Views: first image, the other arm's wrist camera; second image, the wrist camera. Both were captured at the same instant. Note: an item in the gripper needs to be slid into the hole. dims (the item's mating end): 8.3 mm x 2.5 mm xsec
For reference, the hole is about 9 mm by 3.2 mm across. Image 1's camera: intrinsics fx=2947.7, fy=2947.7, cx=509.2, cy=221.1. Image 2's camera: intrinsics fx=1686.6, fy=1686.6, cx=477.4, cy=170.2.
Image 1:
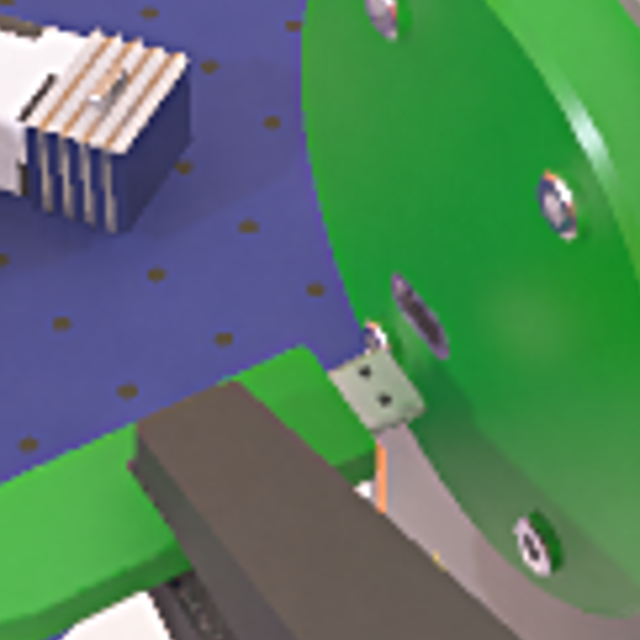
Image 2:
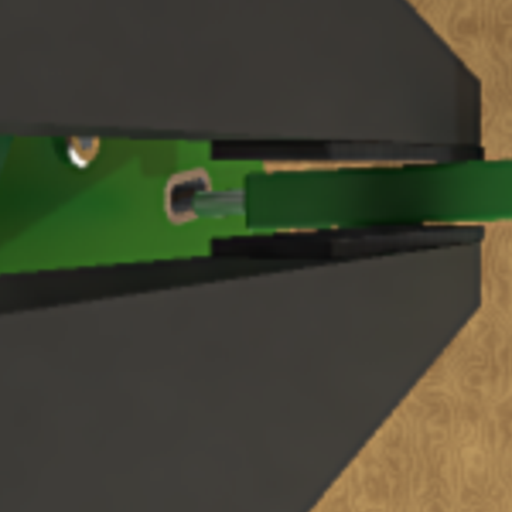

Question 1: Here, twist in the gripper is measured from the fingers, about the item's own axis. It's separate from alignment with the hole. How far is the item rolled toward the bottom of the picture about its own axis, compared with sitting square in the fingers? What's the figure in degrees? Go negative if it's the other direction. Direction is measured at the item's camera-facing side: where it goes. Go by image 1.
0.0

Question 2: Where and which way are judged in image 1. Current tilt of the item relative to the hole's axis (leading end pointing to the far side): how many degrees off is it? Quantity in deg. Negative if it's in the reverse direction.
-1.2

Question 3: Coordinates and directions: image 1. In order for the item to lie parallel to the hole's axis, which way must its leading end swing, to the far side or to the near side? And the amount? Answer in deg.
1.2° to the far side

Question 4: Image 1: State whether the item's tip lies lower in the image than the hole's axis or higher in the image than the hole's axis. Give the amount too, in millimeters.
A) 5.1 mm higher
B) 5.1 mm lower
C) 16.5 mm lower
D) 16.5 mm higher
B

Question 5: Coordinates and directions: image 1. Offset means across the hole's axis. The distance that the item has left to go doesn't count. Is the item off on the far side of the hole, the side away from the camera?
No

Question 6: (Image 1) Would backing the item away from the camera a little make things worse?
No

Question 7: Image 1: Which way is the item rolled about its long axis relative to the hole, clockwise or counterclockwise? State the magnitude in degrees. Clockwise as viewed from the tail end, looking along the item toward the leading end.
6.5° clockwise

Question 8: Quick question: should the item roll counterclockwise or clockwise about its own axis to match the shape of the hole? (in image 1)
Counterclockwise

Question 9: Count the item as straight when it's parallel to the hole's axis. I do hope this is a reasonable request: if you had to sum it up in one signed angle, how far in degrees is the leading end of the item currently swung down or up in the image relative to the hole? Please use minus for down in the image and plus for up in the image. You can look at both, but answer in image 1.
+2.7°

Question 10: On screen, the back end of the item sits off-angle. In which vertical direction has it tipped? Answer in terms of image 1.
Down

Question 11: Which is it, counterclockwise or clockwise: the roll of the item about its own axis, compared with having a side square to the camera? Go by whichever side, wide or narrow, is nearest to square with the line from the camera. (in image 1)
Counterclockwise
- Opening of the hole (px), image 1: (419, 315)
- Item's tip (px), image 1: (404, 379)
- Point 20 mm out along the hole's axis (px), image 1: (236, 390)
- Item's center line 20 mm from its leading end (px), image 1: (220, 467)
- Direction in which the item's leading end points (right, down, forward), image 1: [0.84, -0.39, 0.38]
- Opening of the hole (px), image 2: (188, 195)
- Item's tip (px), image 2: (209, 203)
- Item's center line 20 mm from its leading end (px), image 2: (394, 195)
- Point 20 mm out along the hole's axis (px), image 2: (366, 195)
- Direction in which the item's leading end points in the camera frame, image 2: [-0.95, 0.05, 0.30]
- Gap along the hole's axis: 5.5 mm
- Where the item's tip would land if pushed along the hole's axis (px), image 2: (160, 203)
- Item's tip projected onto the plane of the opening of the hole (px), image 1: (454, 358)

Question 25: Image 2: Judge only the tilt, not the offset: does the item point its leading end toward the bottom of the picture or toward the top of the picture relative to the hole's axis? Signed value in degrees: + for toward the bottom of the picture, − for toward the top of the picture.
2.4

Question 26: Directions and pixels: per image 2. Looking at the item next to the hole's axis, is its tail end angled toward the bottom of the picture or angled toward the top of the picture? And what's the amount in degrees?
2.4° up

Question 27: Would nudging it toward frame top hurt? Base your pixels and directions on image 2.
No

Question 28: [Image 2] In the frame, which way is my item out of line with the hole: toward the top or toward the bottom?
bottom
